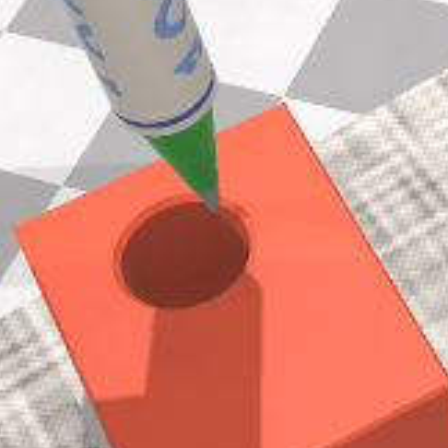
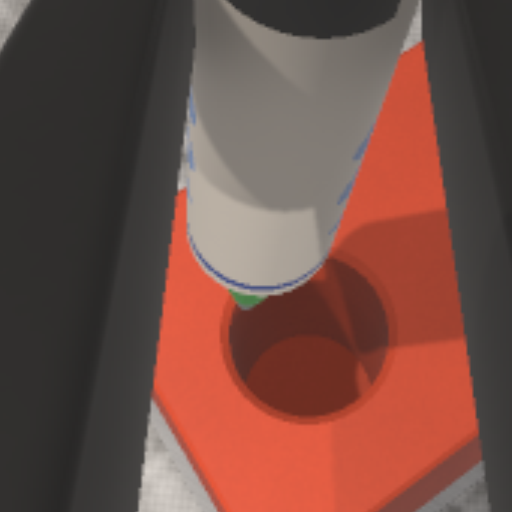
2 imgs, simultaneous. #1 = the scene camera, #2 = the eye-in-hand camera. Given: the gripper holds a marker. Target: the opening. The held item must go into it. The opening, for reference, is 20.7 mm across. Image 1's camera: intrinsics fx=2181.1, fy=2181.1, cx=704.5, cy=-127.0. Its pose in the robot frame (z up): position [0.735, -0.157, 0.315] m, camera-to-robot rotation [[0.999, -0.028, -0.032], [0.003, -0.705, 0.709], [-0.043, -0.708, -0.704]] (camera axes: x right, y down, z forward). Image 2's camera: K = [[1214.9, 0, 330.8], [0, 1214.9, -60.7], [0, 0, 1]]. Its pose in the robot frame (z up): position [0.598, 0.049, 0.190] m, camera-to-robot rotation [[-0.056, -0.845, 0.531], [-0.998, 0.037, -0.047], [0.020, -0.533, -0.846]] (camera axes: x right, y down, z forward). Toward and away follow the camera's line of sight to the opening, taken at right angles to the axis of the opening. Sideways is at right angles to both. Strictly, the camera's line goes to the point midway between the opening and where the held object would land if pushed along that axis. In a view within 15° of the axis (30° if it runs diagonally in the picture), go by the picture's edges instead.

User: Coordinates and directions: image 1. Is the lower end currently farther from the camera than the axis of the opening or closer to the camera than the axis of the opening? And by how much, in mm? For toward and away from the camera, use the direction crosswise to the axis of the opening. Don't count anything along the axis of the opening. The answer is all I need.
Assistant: Farther, 6 mm
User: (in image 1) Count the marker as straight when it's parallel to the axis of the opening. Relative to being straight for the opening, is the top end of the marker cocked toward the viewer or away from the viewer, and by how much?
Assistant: Toward the viewer, 4°
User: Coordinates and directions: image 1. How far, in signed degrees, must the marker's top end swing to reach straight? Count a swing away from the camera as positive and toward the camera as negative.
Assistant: +4°
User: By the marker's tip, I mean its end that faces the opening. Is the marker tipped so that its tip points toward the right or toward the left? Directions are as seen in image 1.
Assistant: Its tip points toward the right.
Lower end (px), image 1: x=215, y=207
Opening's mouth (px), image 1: x=184, y=249
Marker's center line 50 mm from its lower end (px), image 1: x=135, y=25
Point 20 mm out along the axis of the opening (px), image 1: x=156, y=173
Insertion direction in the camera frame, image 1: [0.04, 0.71, 0.70]
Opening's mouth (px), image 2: x=309, y=330
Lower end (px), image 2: x=245, y=304
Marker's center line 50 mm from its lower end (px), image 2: x=272, y=163
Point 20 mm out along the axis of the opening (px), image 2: x=309, y=285
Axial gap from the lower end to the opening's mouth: 0 mm
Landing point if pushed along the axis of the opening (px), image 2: x=245, y=304
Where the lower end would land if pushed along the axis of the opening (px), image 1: x=215, y=208
